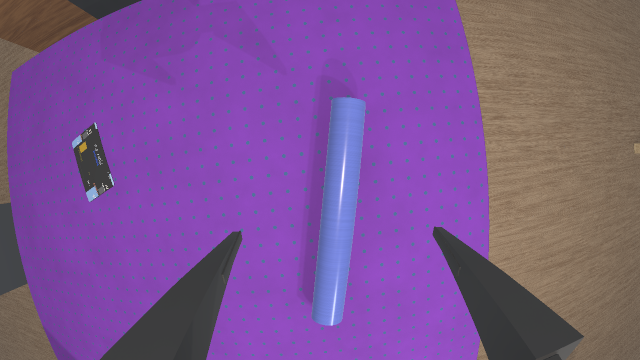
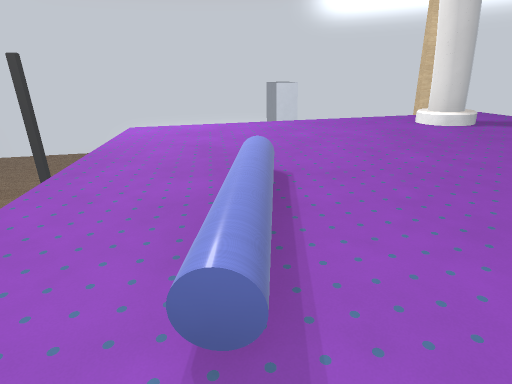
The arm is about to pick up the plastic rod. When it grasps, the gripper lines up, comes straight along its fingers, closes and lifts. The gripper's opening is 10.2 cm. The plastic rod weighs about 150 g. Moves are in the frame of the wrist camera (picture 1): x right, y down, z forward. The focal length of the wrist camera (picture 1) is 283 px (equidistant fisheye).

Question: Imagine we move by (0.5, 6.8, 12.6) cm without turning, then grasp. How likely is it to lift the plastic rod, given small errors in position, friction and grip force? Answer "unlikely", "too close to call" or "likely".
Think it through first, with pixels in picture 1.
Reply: Open fingertips: (284, 277) and (385, 274)
Their height above the table: 0.8 cm
Way in: clear.
The fingers overlap it by 2.5 cm from their tips.
Width at the pads: 3.1 cm
Once gripped, the pads press on it about 5° from head-on.
Weight: about 150 g
Center of mass: (338, 216)
The pads can hold that.
Answer: likely
